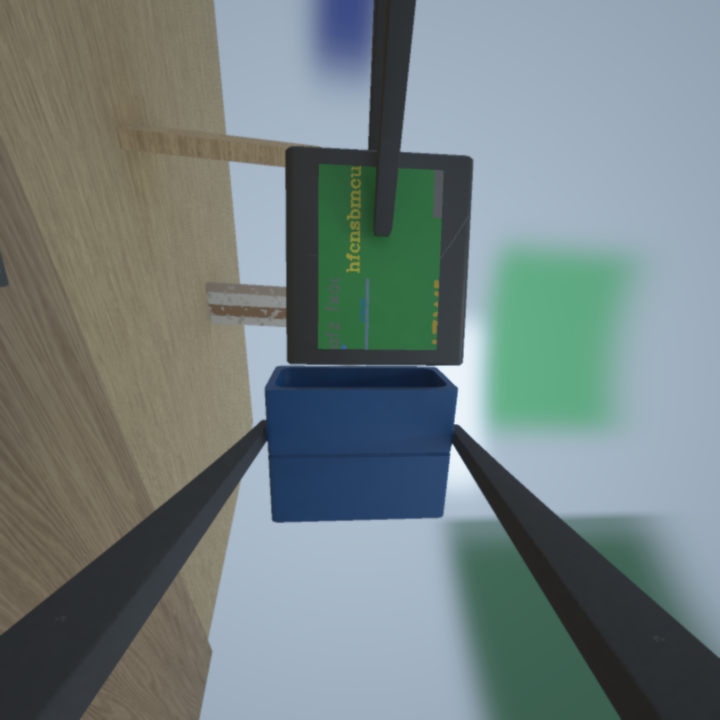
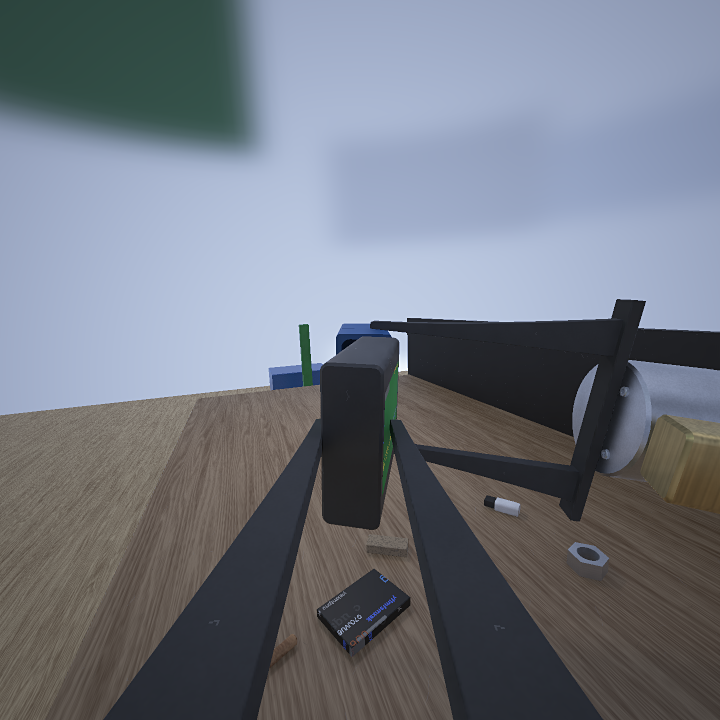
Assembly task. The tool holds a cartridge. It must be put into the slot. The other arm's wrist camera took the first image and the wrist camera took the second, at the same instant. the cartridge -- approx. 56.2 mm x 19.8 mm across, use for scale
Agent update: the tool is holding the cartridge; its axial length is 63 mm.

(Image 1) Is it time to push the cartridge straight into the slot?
No. Tilt the cartridge's rear end 10.6° toward the camera, pivoting on its leading end. Move the cartridge 4 mm left and 6 mm away from the camera. Then guide it straight in.
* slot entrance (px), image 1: (360, 376)
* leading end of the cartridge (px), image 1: (373, 362)
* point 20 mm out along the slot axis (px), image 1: (362, 321)
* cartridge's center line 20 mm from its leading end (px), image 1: (374, 302)
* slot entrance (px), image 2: (363, 396)
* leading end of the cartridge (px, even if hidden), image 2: (377, 393)
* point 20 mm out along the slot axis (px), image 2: (363, 409)
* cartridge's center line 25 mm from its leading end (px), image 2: (369, 411)
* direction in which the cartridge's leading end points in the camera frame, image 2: [0.20, -0.22, 0.95]
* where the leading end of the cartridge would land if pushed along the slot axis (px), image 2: (376, 389)
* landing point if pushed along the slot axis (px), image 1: (372, 383)
